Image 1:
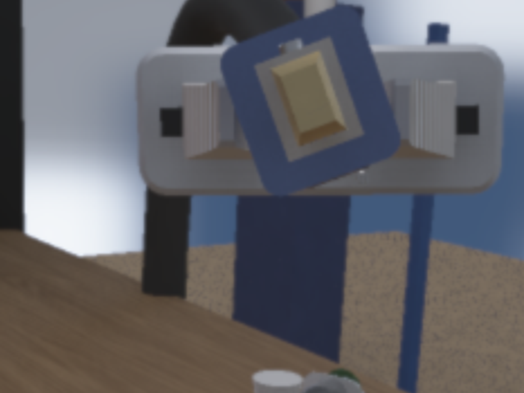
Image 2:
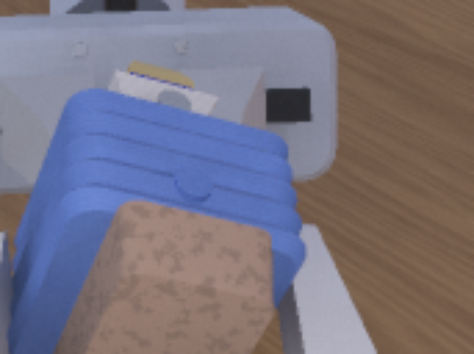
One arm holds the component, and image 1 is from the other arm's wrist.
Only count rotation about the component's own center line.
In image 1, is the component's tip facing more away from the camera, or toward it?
Toward

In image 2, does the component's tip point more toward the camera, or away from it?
Away

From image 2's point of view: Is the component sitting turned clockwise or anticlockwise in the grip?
Clockwise
